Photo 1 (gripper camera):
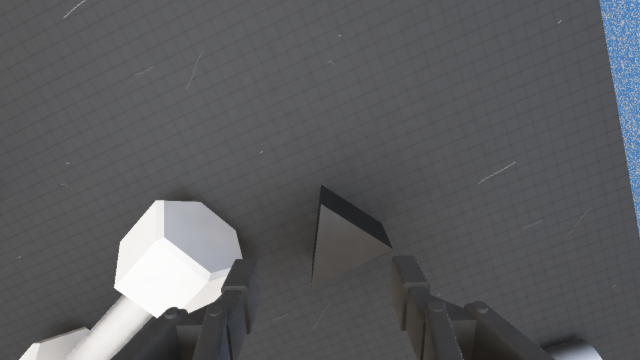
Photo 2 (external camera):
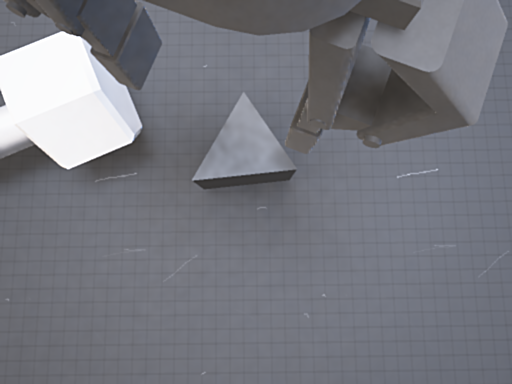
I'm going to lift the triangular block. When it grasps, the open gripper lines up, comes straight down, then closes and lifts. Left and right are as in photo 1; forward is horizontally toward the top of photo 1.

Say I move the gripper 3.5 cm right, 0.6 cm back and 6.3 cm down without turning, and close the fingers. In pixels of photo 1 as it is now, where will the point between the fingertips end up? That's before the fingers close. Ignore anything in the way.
(377, 230)

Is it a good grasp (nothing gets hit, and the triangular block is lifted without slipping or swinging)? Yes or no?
No

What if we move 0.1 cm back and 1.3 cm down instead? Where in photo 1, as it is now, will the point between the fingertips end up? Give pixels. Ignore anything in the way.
(324, 266)

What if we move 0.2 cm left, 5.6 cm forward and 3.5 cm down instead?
(320, 145)
